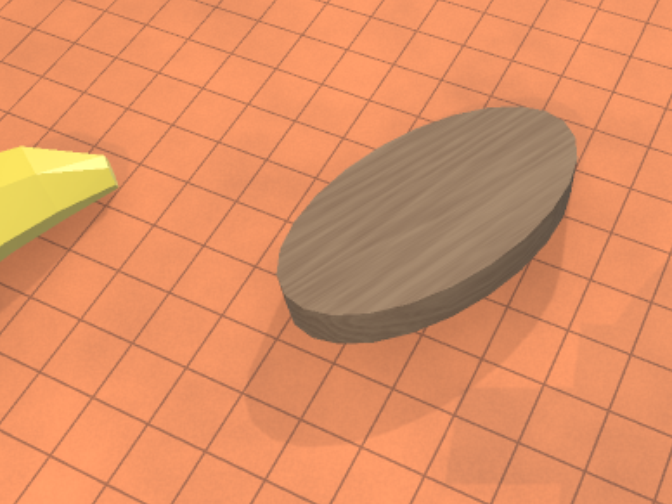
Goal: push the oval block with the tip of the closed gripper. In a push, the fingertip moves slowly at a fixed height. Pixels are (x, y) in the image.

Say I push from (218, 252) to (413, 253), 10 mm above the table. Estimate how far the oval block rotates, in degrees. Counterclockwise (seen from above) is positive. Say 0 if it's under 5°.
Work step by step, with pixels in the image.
In the image, it goes mostly right.
The center of mass is at (433, 219).
The push's line passes below the center of mass.
Pushing right, below the center of mass, turns it counterclockwise.
Answer: 28
